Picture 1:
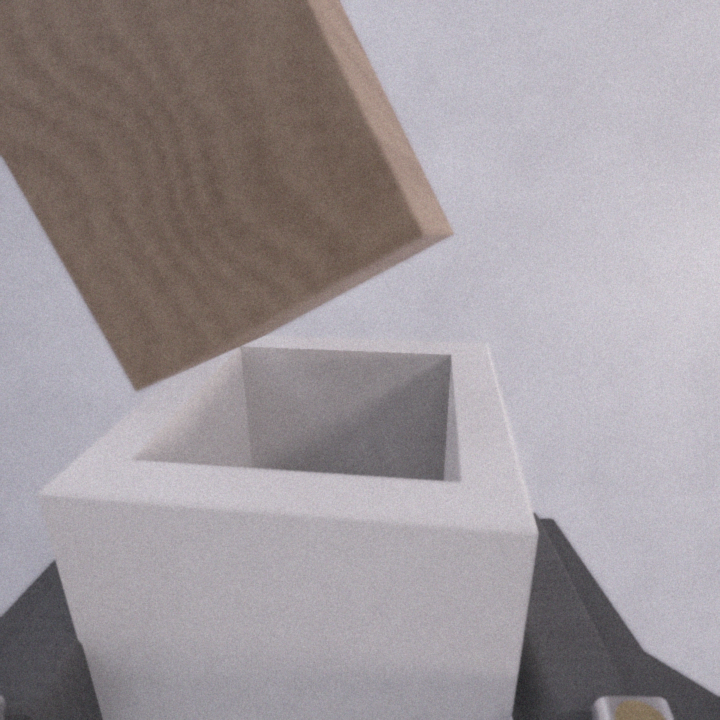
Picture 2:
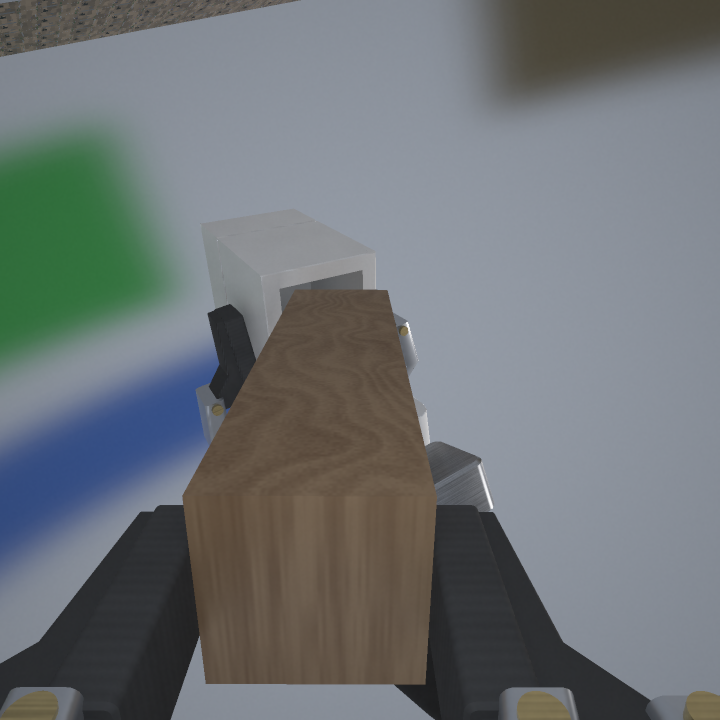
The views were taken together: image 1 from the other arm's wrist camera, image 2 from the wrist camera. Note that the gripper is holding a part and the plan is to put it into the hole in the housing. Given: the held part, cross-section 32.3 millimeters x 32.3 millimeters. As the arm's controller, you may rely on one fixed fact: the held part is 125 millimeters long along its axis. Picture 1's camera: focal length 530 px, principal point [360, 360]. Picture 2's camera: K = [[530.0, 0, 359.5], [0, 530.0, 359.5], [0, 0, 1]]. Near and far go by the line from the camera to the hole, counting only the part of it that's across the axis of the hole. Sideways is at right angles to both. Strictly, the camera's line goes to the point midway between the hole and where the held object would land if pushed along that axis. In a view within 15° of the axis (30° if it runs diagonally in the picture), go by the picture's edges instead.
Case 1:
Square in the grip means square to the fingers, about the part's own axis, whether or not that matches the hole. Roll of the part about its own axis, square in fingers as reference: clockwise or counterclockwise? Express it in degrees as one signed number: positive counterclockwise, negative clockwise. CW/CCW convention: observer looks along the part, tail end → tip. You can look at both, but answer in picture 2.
0
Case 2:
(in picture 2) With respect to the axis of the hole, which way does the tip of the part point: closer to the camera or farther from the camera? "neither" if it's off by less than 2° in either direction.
Farther
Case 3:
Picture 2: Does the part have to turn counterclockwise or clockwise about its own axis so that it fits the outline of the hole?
Counterclockwise
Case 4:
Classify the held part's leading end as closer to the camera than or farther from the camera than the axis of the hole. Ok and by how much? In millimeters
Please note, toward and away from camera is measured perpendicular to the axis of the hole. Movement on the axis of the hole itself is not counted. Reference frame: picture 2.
Farther, 0.2 mm
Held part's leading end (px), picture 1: [320, 300]
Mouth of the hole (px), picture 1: [322, 397]
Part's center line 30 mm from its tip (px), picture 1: [197, 64]
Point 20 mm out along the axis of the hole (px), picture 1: [316, 238]
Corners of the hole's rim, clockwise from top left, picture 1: [240, 346], [451, 354], [461, 482], [130, 460]
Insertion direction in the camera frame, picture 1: [0.01, 0.93, 0.37]
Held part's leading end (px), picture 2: [341, 333]
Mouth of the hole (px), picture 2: [325, 320]
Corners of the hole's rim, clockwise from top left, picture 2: [279, 288], [362, 269], [364, 348], [288, 371]
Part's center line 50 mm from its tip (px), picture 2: [335, 386]
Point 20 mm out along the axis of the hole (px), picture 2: [350, 341]
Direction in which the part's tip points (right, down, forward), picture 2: [0.00, -0.33, 0.94]
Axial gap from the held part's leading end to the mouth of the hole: 12.7 mm
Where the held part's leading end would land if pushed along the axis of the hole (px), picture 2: [325, 320]
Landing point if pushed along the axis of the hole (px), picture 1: [324, 397]
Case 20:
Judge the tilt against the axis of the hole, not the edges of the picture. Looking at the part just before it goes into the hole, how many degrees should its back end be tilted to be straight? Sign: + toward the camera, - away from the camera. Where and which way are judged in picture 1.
+18°
